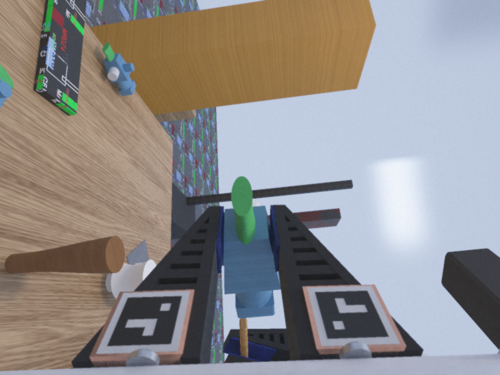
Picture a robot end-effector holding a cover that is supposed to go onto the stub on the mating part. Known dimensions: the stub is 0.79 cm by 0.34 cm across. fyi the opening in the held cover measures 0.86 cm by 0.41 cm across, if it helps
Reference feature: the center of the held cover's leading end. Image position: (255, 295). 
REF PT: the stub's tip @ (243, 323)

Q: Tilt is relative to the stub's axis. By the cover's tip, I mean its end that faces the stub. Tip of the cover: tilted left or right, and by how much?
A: Right by 4°
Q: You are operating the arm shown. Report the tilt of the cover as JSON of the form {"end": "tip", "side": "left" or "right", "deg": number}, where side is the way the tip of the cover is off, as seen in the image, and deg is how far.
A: {"end": "tip", "side": "right", "deg": 4}
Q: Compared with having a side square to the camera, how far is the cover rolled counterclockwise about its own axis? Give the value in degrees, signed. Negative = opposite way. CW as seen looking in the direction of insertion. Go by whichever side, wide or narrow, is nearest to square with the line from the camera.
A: -4
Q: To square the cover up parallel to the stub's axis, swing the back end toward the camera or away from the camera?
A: away
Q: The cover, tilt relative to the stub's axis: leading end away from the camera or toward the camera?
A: away
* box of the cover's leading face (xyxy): [237, 273, 275, 319]
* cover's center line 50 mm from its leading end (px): (244, 212)
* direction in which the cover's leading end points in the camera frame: [0.07, 0.76, 0.65]
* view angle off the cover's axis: 31°
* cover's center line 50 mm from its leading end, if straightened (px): (253, 186)
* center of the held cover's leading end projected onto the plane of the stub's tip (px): (255, 321)
